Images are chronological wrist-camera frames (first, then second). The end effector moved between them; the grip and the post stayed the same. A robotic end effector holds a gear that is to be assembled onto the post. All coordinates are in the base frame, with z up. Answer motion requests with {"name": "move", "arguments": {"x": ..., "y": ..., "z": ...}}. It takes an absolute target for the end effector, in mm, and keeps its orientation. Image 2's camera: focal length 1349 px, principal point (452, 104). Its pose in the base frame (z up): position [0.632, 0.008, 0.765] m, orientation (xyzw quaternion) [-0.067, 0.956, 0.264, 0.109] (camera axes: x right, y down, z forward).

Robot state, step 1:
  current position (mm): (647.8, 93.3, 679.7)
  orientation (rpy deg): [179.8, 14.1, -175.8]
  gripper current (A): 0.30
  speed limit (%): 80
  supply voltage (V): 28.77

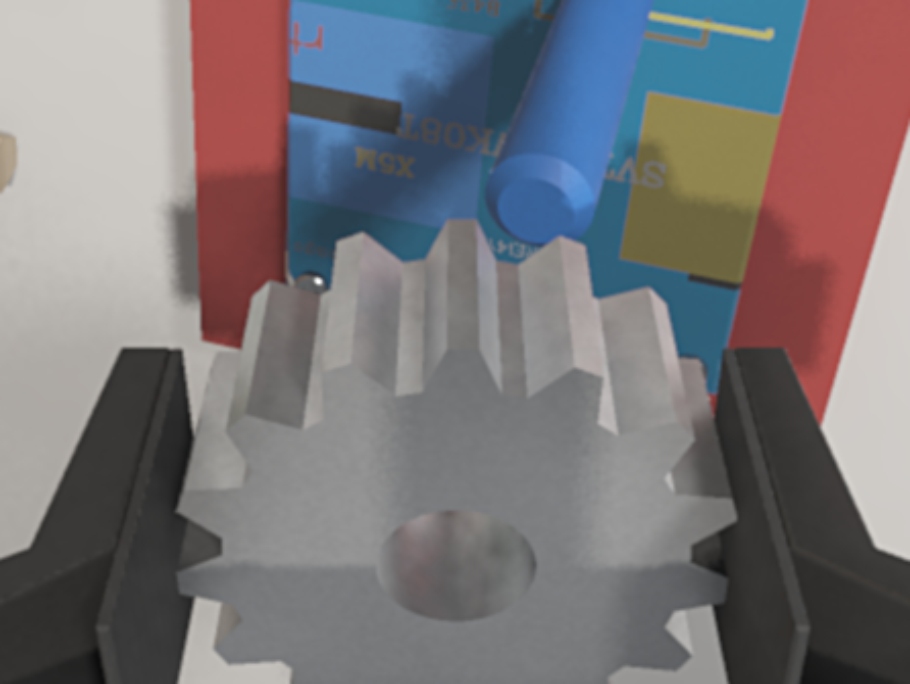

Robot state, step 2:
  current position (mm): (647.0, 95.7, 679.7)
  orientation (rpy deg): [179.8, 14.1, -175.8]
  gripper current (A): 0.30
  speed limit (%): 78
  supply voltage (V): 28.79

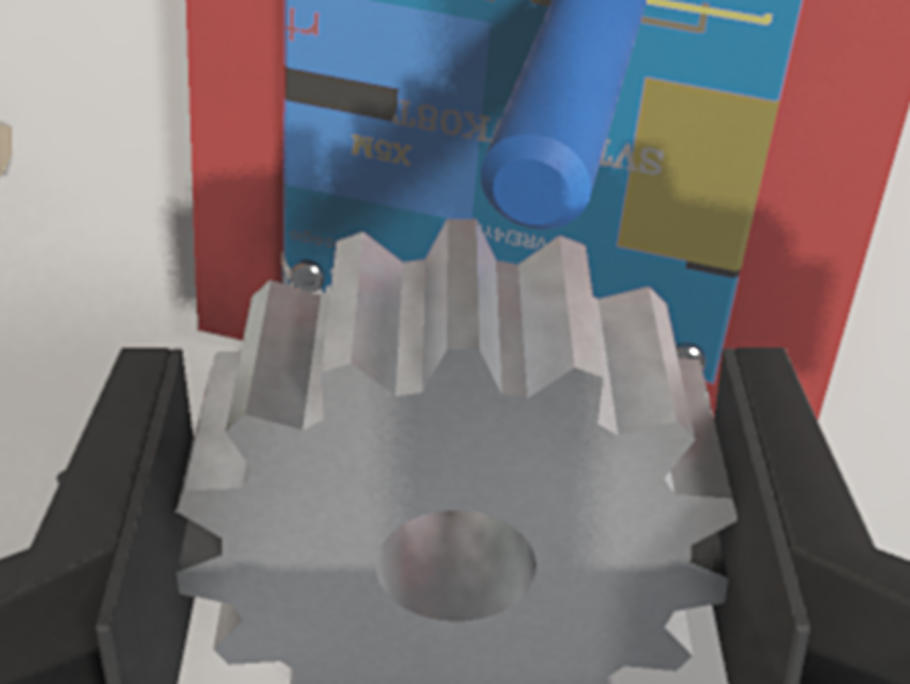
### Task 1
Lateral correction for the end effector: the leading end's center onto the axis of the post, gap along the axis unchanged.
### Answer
{"name": "move", "arguments": {"x": 647.2, "y": 92.8, "z": 679.7}}
